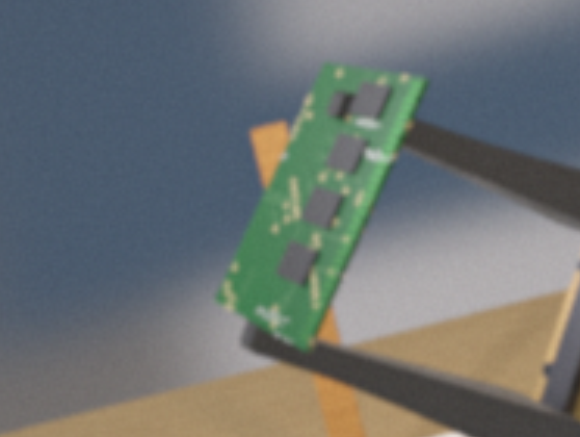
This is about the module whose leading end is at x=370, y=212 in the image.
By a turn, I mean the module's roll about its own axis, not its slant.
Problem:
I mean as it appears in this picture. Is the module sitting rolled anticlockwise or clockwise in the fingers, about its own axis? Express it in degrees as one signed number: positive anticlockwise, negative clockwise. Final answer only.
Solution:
-5
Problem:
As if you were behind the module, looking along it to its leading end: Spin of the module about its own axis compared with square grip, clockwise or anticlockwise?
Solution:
anticlockwise
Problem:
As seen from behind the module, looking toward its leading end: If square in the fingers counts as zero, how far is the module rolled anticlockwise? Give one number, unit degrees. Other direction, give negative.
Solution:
5
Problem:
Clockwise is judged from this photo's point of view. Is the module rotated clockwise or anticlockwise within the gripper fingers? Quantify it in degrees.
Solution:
5° clockwise
